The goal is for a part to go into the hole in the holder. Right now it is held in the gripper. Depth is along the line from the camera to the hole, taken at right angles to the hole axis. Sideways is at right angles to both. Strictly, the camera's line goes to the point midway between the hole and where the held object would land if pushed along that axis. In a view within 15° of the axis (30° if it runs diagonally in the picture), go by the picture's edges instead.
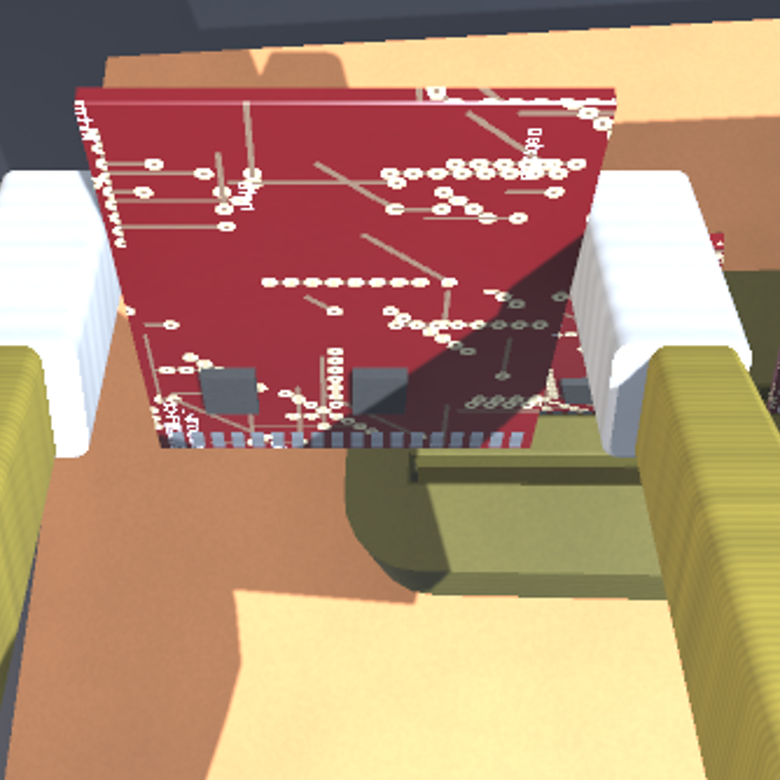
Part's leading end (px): (345, 441)
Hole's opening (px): (562, 468)
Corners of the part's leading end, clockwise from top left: (162, 434), (528, 434), (529, 448), (161, 448)
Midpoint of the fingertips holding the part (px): (345, 221)
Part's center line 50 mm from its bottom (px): (345, 148)
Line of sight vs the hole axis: 16°
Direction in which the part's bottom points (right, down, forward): [0.00, 0.53, 0.85]
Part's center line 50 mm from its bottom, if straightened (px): (208, 239)
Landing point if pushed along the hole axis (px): (412, 540)

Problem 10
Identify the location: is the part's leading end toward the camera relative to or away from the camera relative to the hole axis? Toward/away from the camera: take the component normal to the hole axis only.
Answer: Toward

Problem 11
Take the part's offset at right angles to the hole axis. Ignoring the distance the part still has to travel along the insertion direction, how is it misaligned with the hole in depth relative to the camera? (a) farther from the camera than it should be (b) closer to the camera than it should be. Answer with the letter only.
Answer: b

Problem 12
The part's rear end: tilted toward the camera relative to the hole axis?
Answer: No

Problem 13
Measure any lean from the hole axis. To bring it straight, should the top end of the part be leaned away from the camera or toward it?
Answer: Lean it 4 degrees toward the camera.

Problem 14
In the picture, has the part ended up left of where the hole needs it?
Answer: Yes

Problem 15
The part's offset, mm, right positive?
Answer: -21.5 mm

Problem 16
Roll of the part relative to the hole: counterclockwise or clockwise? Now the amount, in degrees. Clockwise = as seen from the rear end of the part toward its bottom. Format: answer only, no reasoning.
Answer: Counterclockwise, 4°
